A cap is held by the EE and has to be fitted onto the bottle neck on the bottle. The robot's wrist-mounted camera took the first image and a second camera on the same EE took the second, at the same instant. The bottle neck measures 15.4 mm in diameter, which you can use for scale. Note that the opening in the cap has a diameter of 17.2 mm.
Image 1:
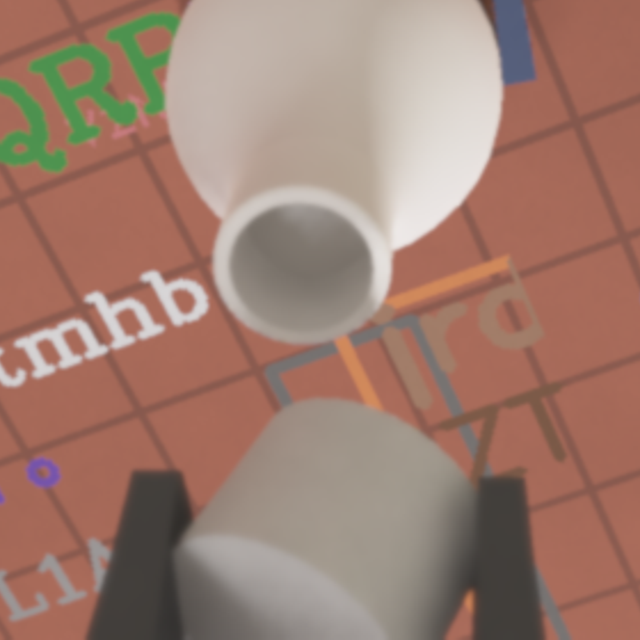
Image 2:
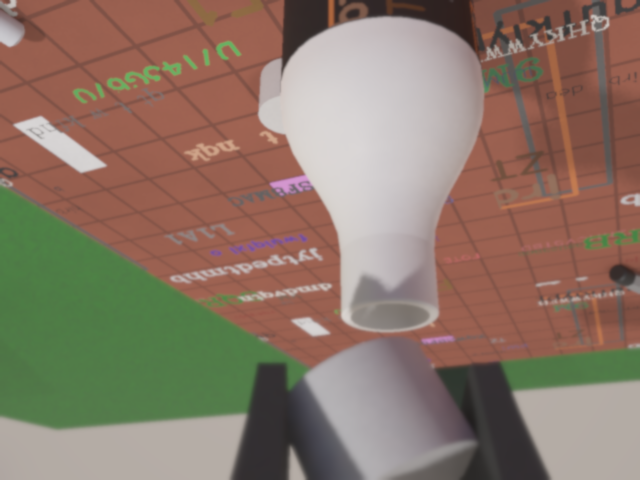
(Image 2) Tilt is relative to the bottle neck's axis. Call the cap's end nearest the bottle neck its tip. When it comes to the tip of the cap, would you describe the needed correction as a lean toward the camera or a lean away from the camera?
Toward

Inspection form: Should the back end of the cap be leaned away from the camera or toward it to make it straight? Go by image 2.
The back end should be leaned 11° away from the camera.

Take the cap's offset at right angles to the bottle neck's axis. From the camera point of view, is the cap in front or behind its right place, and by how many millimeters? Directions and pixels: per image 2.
In front, 13.6 mm

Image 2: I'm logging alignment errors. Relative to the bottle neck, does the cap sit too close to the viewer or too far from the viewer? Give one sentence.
It sits too close to the viewer.

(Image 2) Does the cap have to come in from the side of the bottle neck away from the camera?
No

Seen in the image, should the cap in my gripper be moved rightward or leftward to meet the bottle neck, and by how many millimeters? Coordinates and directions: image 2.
Rightward, 5.9 mm

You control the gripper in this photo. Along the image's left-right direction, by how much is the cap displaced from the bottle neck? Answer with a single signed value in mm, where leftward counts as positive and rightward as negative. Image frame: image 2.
+5.9 mm

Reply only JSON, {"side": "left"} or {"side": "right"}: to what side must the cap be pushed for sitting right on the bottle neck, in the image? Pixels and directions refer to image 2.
{"side": "right"}

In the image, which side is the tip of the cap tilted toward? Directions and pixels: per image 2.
Left

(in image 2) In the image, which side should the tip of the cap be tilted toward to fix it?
Right
